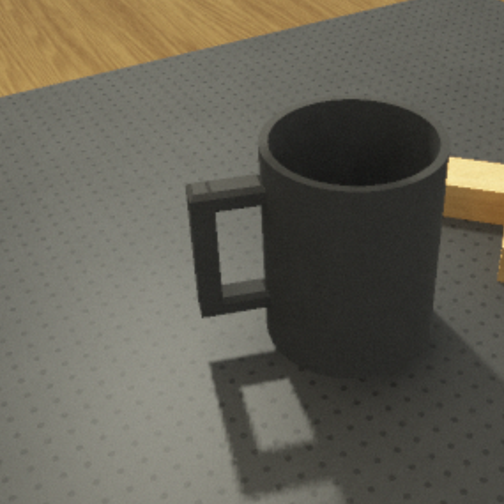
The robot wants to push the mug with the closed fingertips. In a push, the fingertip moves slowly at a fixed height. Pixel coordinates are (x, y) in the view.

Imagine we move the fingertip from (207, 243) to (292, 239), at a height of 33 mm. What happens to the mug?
It slides, and turns clockwise by about 10° (seen from above).
